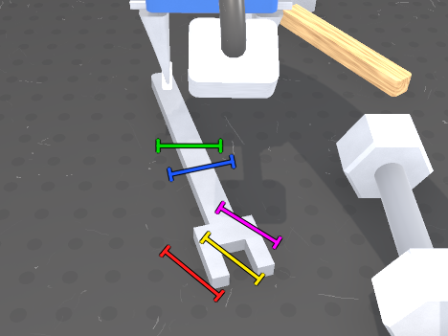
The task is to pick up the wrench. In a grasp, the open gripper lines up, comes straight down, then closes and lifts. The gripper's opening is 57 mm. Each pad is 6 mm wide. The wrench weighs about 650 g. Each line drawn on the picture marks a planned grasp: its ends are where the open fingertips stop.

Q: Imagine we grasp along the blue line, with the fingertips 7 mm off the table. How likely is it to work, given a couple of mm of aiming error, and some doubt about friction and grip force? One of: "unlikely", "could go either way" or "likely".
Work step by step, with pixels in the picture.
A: Open fingertips: [170, 174] and [232, 161]
Way in: clear.
The fingers overlap it by 5 mm from their tips.
Width at the pads: 21 mm
Once gripped, the pads press on it head-on.
Weight: about 650 g
Center of mass: [198, 169], 1 mm horizontally from the middle of where it's gripped
The pads can hold that.
Answer: likely
